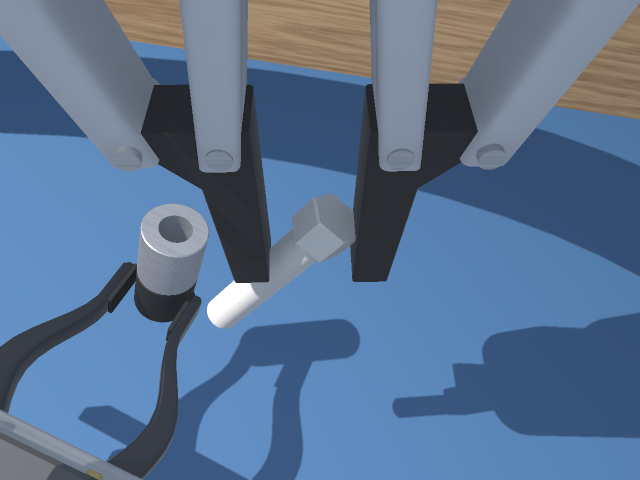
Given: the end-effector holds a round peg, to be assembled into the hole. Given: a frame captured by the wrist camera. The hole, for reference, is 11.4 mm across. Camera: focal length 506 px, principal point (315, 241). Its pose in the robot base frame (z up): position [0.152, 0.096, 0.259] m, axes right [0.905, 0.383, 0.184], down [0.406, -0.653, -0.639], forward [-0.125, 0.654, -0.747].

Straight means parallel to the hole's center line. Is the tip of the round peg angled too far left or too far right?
Too far left

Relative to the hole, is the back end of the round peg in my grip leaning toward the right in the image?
Yes

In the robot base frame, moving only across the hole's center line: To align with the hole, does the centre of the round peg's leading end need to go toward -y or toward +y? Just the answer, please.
+y

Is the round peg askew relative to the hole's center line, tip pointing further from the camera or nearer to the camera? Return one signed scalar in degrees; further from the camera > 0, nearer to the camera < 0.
-3

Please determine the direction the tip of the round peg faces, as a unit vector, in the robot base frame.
[-0.42, -0.15, -0.89]

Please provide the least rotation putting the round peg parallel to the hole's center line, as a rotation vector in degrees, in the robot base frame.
[8, -17, -1]

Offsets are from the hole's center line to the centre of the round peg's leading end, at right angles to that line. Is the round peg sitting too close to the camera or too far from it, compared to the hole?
Too close

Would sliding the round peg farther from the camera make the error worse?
No
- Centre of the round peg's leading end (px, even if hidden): (220, 314)
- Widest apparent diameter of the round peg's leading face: 26 px
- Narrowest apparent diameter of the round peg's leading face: 21 px
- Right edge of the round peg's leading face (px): (231, 319)
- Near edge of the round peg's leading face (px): (218, 326)
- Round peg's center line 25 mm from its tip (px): (268, 274)
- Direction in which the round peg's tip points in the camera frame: [-0.61, 0.49, 0.62]
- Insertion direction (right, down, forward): [-0.32, 0.57, 0.76]
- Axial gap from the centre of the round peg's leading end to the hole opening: 12.4 mm
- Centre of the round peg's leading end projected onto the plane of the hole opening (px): (213, 333)
